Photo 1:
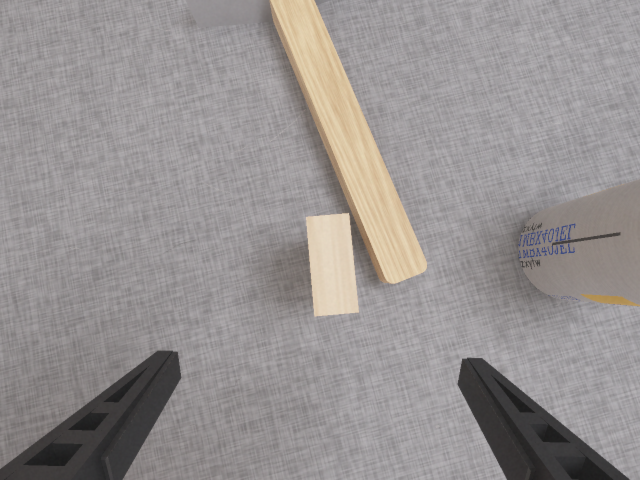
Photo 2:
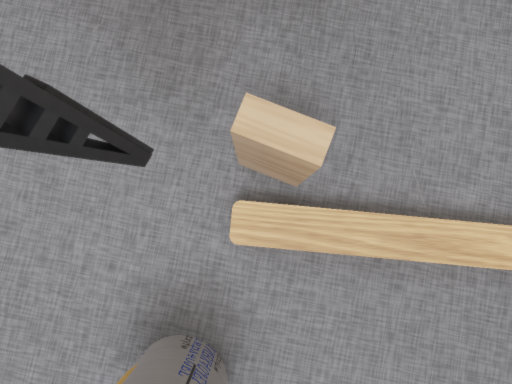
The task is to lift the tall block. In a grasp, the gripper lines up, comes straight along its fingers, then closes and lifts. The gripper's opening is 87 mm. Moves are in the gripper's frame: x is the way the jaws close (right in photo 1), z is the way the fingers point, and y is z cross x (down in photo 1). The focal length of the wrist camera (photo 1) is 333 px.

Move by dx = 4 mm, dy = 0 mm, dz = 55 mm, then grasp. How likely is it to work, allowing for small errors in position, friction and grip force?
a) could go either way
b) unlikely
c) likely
c

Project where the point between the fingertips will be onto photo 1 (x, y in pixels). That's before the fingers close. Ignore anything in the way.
[329, 289]

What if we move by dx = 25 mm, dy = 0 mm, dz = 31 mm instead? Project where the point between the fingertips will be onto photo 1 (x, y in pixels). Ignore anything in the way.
[383, 317]

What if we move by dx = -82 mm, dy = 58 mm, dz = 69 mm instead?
[173, 366]

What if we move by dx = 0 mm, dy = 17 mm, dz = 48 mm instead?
[320, 327]

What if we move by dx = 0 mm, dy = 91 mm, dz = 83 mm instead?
[318, 397]
